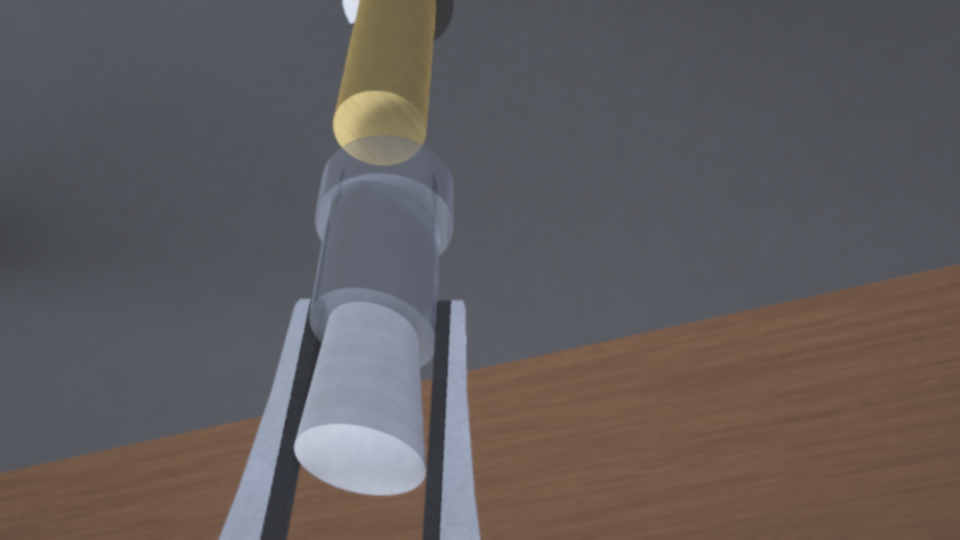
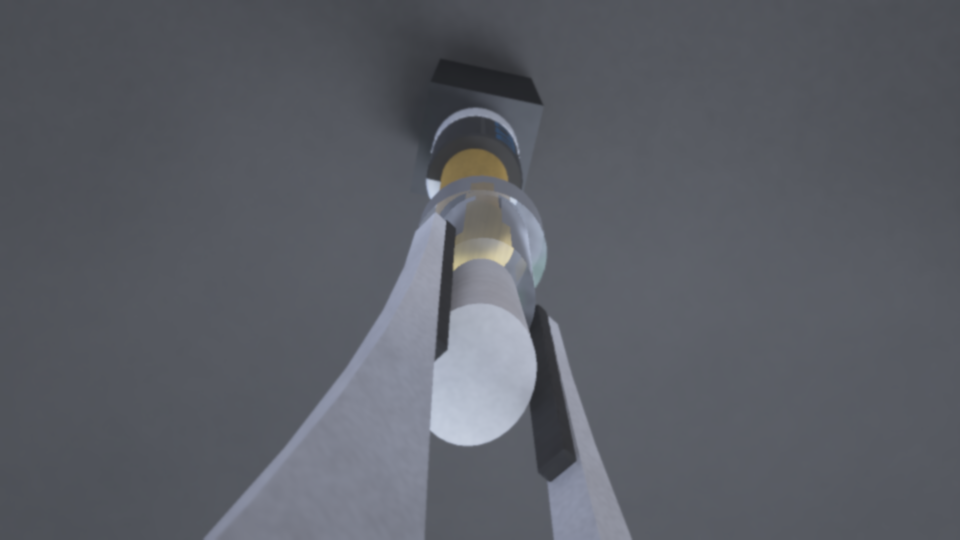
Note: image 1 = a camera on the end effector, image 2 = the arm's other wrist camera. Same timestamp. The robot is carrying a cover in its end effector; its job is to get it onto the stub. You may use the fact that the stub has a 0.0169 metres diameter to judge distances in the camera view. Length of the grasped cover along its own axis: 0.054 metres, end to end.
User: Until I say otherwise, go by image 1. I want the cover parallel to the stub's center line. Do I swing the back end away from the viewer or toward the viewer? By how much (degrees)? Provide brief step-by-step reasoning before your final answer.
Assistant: Leading end at (388, 186)
50 mm back along its center line: (364, 434)
If it were straight, that would be at (357, 434)
The difference has a component of 1.5 px toward the viewer
At about 3.9 px/mm, that's 1.5 / 3.9 = 0.4 mm
Its back end leans asin(0.4 / 50) = 0° that way
=> 0°
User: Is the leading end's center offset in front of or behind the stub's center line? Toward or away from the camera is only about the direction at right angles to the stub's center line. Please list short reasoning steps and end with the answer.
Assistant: Image 1: leading end at (388, 186), stub at (379, 129)
Image 2: leading end at (480, 236), stub at (472, 240)
Let g be the gap along the axis, d the offset away from image 1's camera, and s the offset to the right in image 1
s ≈ 2.9 mm
In image 1 it looks 9.6 mm out along the axis: 0.61 g + 0.79 d - 0.01 s = 9.6
In image 2 it looks -0.8 mm out along the axis: 0.33 g - 0.56 d - 0.76 s = -0.8
Solving: g = 10.8 mm, d = 3.9 mm
=> Behind
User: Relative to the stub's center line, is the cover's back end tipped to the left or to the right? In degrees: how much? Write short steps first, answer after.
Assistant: Leading end at (388, 186)
50 mm back along its center line: (364, 434)
If it were straight, that would be at (357, 434)
The difference has a component of 6.3 px to the right
At about 7.53 px/mm, that's 6.3 / 7.53 = 0.8 mm
Its back end leans asin(0.8 / 50) = 1° that way, so its leading end points to the left
=> Right, 1°
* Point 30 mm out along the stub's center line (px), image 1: (362, 247)
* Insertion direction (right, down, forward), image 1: [0.01, -0.73, 0.68]
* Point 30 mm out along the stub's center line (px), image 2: (471, 300)
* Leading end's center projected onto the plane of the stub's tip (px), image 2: (480, 218)
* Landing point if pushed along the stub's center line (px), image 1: (393, 148)
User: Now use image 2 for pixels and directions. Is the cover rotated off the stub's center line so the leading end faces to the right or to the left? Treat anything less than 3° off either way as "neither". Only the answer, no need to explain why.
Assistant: neither
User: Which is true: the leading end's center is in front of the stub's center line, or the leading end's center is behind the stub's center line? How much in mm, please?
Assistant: In front, 4.6 mm
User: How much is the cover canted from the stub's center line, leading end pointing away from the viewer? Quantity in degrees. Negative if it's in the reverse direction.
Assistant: 1
